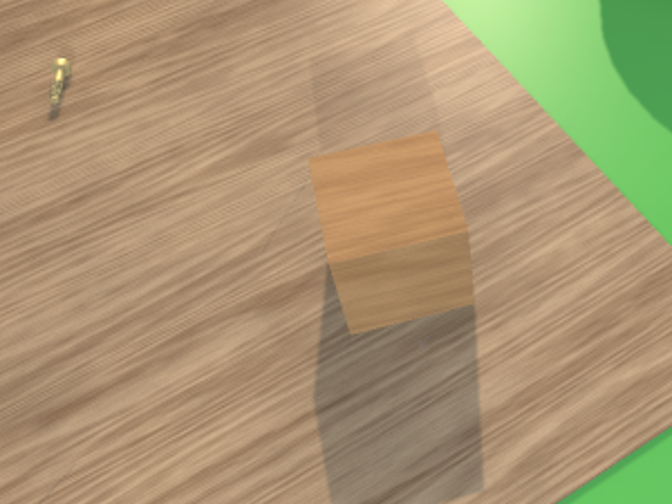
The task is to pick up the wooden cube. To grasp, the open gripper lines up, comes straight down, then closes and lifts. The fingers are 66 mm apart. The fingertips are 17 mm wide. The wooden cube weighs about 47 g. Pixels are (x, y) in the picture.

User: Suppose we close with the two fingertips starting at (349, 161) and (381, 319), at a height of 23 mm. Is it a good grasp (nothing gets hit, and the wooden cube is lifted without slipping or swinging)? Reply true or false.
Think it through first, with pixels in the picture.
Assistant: Way in: clear.
The fingers overlap it by 20 mm from their tips.
Width at the pads: 42 mm
Once gripped, the pads press on it head-on.
Weight: about 47 g
Center of mass: (393, 233), 9 mm horizontally from the middle of where it's gripped
The pads can hold that.
Answer: true
